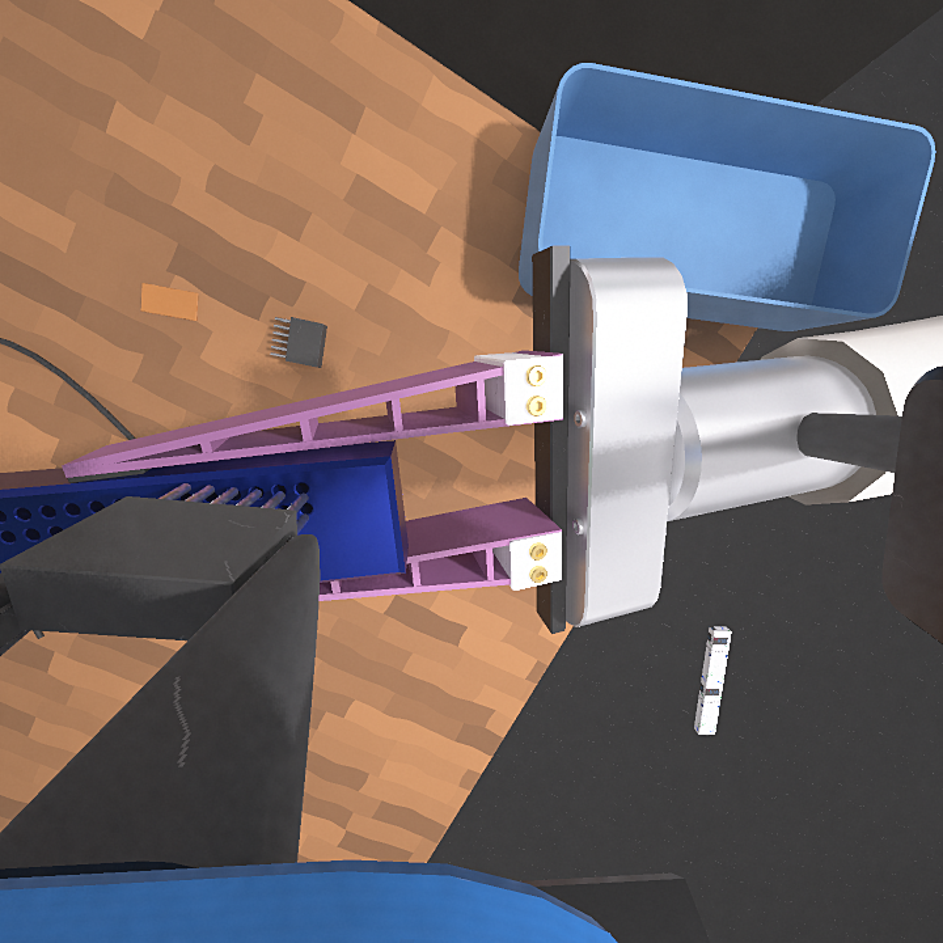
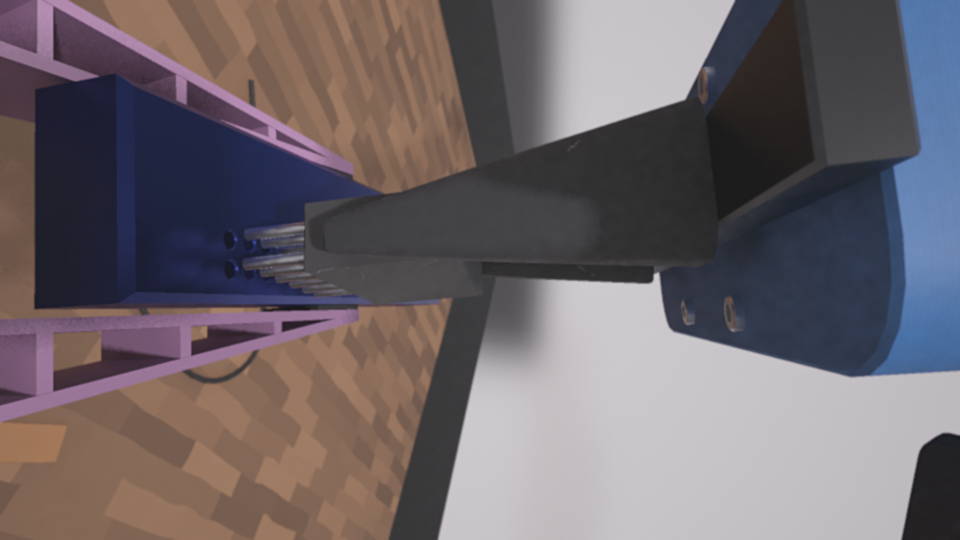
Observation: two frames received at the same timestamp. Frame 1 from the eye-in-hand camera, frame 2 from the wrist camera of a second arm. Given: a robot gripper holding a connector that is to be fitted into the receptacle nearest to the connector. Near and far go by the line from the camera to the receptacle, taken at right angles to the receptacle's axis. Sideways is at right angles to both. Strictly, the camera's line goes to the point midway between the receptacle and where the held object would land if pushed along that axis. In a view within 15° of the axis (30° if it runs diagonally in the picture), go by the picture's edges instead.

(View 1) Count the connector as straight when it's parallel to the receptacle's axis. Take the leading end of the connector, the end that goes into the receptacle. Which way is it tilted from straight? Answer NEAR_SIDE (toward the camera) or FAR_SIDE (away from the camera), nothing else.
NEAR_SIDE

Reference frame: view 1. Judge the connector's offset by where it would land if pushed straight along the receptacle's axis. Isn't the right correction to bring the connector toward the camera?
No

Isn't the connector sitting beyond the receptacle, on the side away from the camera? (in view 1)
No

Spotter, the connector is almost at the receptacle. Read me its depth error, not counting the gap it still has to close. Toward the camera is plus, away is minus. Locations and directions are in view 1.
+2 mm

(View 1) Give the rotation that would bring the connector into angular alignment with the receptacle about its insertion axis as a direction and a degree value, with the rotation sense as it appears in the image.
anticlockwise 9 deg

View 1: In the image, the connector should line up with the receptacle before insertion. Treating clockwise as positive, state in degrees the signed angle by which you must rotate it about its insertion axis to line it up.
-9°

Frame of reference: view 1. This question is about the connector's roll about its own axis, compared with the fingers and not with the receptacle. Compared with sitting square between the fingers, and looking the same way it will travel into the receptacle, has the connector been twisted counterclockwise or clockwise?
clockwise

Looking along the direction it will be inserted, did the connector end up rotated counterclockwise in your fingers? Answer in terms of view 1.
No

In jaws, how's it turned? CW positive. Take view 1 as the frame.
+9°
